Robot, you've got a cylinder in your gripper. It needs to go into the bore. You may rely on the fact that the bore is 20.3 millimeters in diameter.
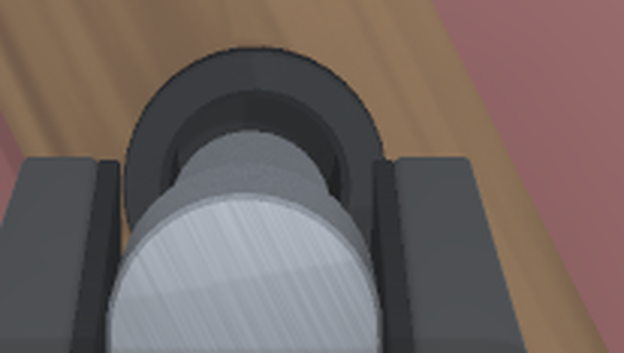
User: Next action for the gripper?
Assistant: It's lined up and straight, so guide it straight in.
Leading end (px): (250, 212)
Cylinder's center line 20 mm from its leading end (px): (247, 263)
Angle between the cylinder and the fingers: 20.0°
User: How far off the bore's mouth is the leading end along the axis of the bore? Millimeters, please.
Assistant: Can't tell exactly when looking along the axis: about 0 to 20 mm. A look from the side would help.
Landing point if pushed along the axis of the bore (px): (251, 191)
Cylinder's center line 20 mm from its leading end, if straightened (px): (248, 263)
